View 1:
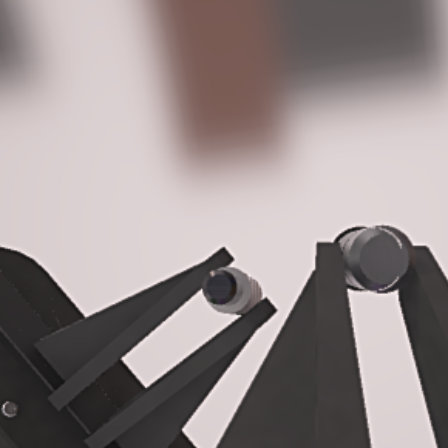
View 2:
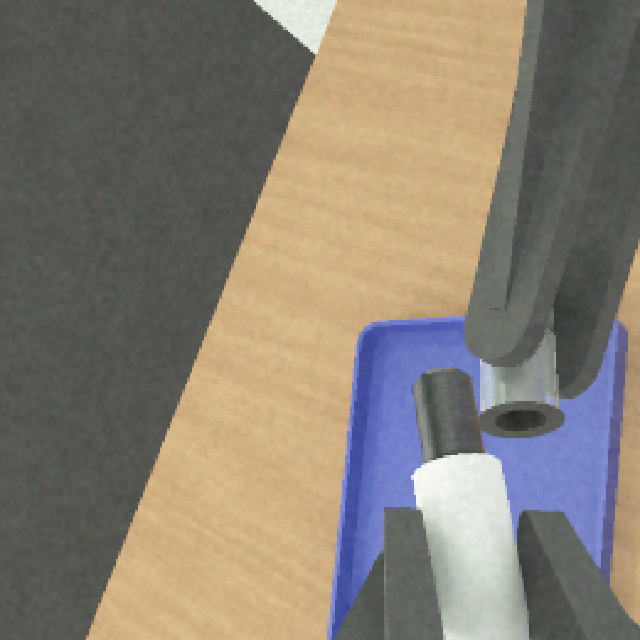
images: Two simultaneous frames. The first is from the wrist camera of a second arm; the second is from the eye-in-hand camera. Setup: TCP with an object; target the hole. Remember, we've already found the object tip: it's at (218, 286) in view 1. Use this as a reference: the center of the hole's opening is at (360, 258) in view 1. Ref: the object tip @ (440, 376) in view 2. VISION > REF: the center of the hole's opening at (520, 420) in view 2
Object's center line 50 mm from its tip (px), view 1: (245, 296)
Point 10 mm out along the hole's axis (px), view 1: (354, 258)
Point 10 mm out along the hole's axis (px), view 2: (522, 477)
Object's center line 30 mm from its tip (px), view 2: (476, 588)
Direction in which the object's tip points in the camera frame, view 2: [-0.13, -0.93, 0.34]
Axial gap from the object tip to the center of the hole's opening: 6.8 mm
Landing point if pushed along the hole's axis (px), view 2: (439, 332)
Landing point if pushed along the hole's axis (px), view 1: (216, 288)
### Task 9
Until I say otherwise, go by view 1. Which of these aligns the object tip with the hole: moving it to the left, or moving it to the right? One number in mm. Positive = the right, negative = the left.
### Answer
31.8
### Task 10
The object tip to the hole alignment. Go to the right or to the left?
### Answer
Right
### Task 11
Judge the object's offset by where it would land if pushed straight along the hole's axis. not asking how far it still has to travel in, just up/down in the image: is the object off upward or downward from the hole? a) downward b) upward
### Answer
a
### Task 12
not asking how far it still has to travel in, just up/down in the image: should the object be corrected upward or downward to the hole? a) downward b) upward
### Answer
b
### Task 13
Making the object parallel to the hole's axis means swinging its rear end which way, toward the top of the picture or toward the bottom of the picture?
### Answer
Up
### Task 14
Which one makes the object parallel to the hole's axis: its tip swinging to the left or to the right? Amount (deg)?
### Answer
Right, 6 deg
